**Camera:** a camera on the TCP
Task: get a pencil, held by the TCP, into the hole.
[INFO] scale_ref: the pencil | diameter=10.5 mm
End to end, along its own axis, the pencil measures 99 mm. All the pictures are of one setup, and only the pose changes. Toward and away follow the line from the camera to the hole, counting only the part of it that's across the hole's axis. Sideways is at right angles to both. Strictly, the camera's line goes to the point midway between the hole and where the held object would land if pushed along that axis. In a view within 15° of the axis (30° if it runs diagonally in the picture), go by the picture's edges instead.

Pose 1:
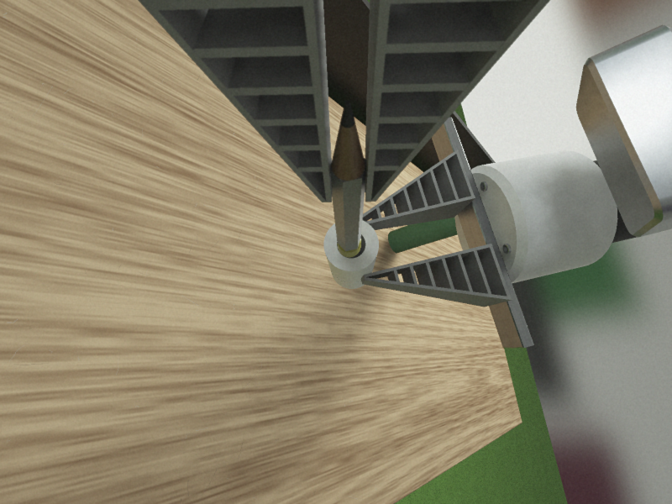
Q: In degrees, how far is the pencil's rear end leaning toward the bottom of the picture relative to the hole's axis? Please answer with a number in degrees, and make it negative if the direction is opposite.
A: -2

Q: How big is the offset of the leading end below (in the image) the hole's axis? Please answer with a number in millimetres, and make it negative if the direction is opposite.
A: 1.3

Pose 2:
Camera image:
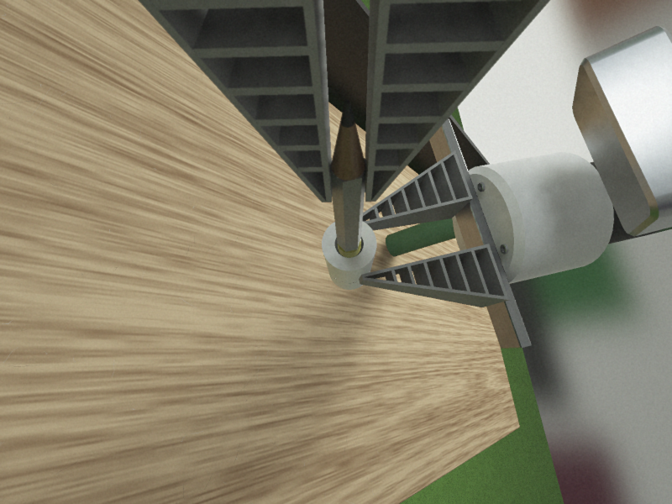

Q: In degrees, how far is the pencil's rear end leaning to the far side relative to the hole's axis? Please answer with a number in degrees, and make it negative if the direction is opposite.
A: 2

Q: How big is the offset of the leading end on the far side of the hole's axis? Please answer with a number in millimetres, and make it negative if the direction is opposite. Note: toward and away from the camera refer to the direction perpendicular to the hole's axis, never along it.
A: -1.8

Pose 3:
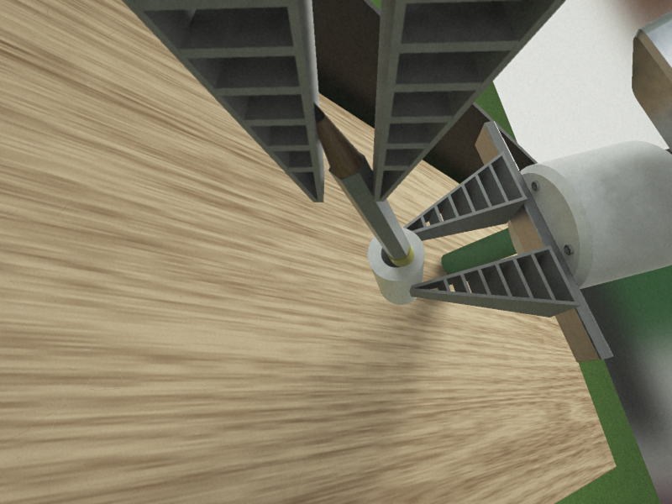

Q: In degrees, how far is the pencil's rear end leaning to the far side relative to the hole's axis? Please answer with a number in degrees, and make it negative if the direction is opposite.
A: 3

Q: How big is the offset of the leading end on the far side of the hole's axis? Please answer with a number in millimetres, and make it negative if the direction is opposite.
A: -2.0

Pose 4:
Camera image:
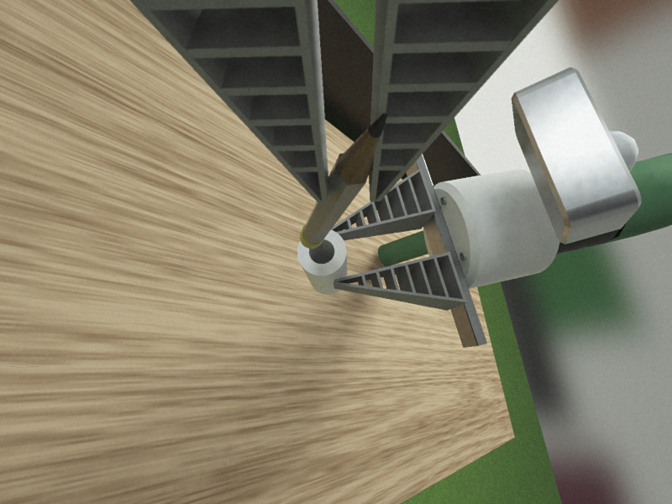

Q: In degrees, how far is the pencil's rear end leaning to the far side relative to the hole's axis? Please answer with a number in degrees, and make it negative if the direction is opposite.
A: -8

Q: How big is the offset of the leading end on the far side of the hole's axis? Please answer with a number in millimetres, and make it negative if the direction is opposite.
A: 1.0

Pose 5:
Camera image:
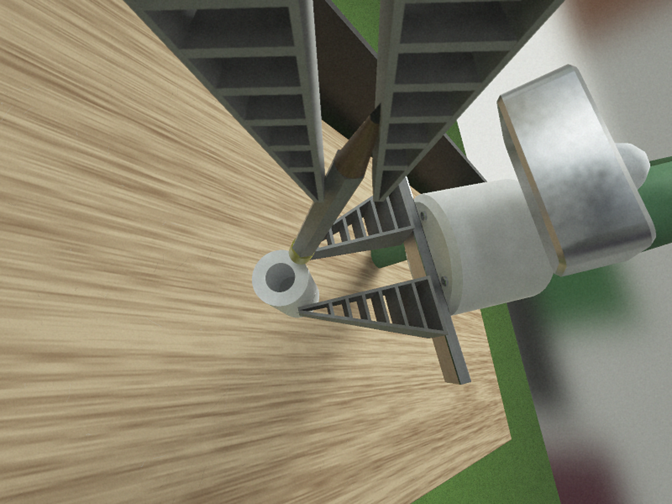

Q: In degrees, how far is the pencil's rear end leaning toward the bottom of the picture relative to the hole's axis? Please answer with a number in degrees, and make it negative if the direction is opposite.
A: -5

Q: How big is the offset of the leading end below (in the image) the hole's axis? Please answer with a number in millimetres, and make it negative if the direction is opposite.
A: -10.3

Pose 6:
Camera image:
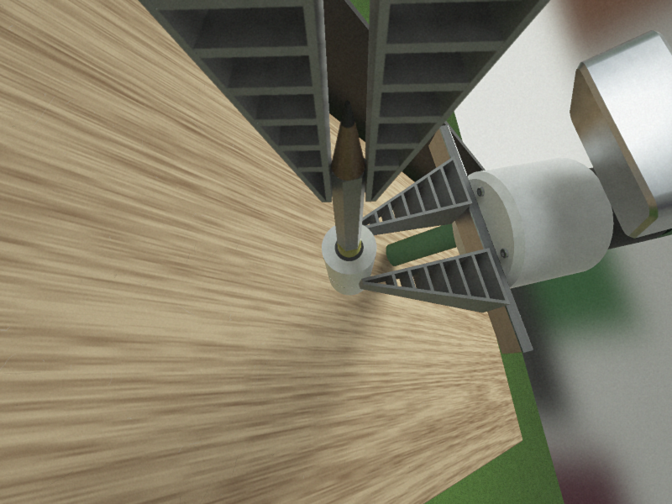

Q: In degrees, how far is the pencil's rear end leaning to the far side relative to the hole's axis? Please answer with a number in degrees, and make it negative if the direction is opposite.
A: 0

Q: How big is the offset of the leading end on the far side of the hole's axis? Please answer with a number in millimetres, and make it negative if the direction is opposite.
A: 0.0

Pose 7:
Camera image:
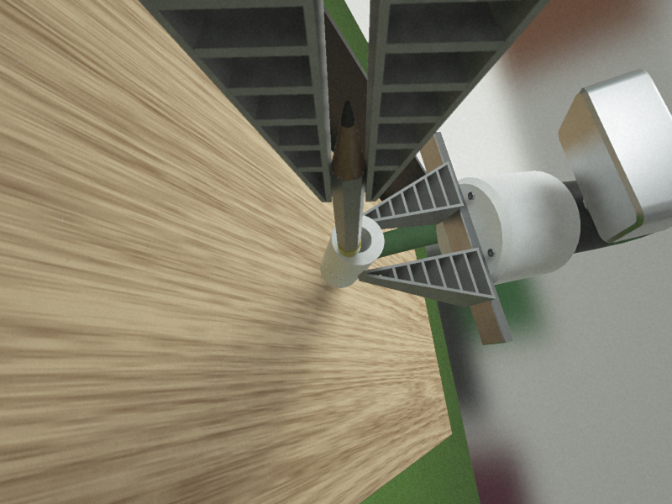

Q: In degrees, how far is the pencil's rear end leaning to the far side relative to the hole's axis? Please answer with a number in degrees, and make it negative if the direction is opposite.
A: -5

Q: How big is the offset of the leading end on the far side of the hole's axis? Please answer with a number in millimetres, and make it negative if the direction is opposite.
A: -7.2

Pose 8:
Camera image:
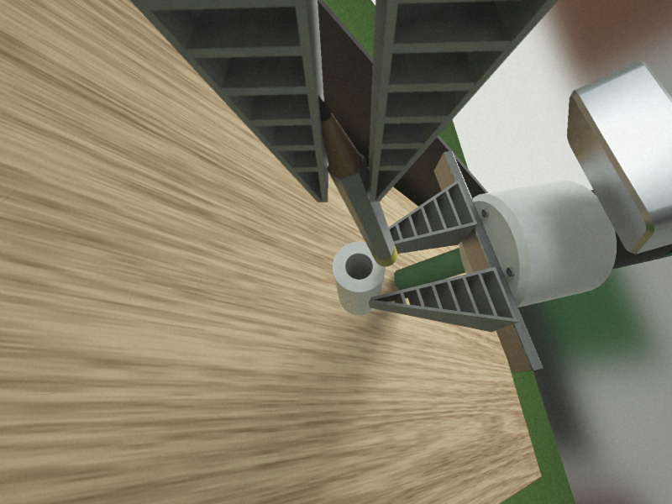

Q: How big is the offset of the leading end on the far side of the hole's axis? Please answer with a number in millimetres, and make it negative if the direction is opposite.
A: 2.3
